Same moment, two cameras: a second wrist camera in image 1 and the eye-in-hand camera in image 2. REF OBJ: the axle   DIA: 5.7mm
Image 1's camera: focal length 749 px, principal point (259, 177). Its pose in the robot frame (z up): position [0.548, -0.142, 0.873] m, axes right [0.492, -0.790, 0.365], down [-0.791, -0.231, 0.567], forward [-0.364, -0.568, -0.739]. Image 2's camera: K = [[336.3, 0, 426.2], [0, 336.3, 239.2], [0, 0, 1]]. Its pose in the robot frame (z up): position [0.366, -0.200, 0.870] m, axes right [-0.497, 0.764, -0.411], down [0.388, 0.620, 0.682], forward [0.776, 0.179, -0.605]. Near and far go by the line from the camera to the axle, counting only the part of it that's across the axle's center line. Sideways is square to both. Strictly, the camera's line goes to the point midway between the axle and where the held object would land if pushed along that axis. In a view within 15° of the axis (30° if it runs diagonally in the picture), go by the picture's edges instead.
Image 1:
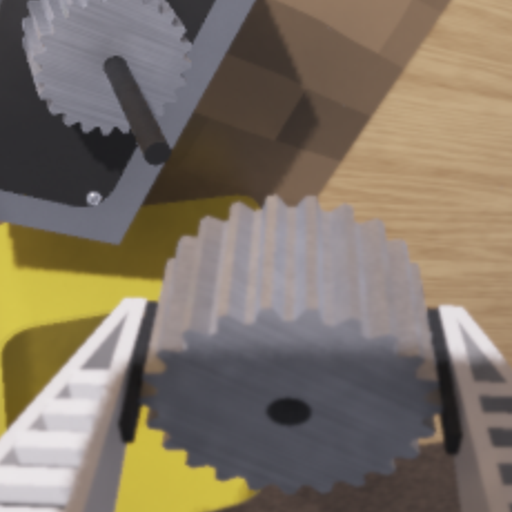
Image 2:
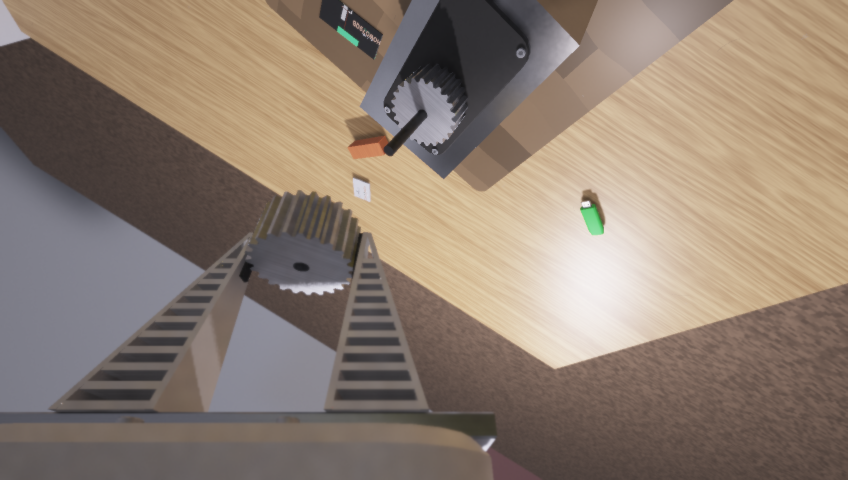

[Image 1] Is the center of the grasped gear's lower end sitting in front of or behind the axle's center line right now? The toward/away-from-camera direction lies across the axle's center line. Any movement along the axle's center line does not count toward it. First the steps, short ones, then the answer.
Image 1: leading end at (291, 295), axle at (157, 153)
Image 2: leading end at (313, 226), axle at (388, 151)
Let g be the gap along the axis, d the offset away from image 1's camera, and s the offset to the right in image 1
s ≈ 9.1 mm
In image 1 it looks 28.2 mm out along the axis: 0.6 g + 0.8 d - 0.04 s = 28.2
In image 2 it looks 43.6 mm out along the axis: 0.71 g - 0.39 d + 0.59 s = 43.6
Solving: g = 52.0 mm, d = -3.3 mm
So: in front
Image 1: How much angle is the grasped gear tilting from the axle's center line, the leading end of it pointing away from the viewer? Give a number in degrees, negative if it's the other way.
9
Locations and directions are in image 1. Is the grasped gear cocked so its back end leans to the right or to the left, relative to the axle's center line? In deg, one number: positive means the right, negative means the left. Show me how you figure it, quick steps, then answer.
Leading end at (291, 295)
20 mm back along its center line: (289, 406)
If it were straight, that would be at (351, 398)
The difference has a component of 58.7 px to the left
At about 7.6 px/mm, that's 58.7 / 7.6 = 7.7 mm
Its back end leans asin(7.7 / 20) = 23° that way, so its leading end points to the right
So: -23
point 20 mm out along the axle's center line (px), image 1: (186, 212)
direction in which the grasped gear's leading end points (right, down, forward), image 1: [0.05, -0.60, 0.80]
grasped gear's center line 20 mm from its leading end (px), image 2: (301, 265)
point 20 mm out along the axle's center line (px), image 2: (367, 174)
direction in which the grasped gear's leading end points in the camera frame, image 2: [0.00, -0.76, 0.65]
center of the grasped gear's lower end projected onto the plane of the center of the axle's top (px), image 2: (376, 158)
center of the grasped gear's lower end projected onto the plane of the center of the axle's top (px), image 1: (190, 120)
